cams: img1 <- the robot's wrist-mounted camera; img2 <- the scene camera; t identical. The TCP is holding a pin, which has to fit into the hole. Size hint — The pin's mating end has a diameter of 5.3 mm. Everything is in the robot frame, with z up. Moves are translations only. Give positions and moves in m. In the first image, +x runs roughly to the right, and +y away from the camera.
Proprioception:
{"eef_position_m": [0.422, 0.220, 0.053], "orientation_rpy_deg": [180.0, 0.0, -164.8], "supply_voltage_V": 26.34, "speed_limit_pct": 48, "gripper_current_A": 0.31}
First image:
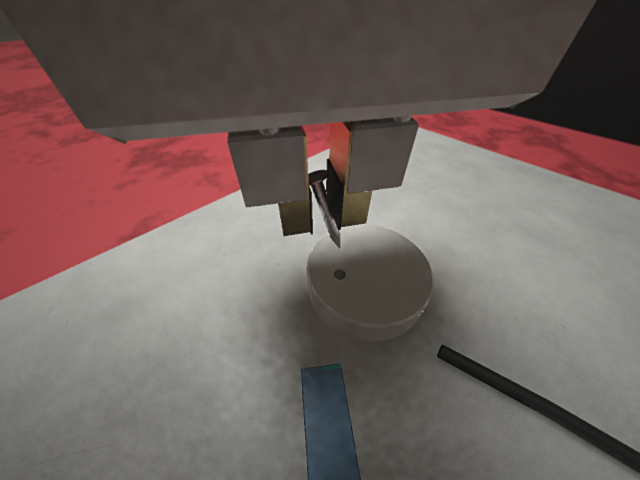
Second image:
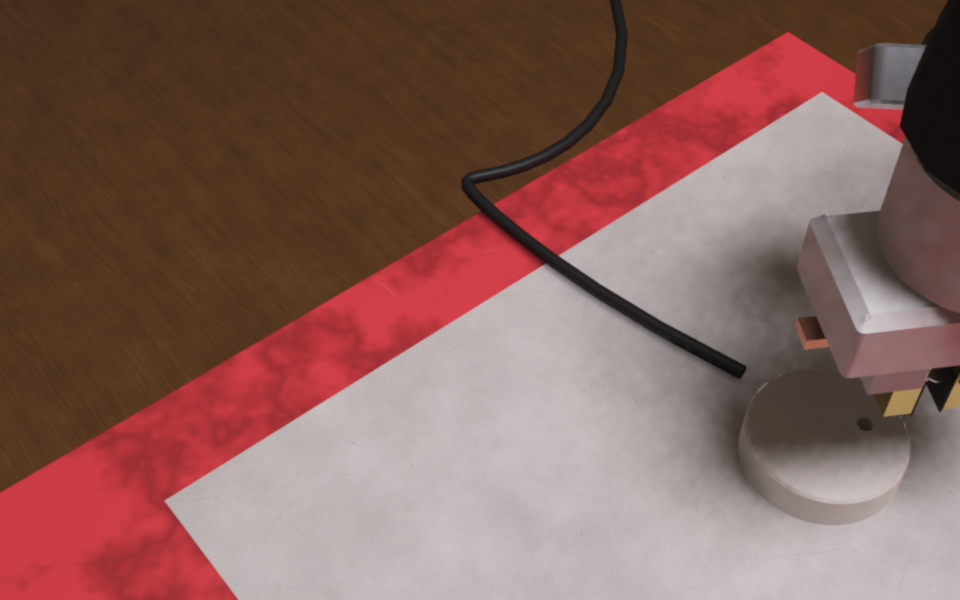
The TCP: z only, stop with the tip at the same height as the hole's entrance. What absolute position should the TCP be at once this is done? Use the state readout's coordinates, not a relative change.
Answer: [0.422, 0.220, 0.036]
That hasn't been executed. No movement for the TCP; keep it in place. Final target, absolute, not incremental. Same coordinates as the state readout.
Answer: [0.422, 0.220, 0.053]
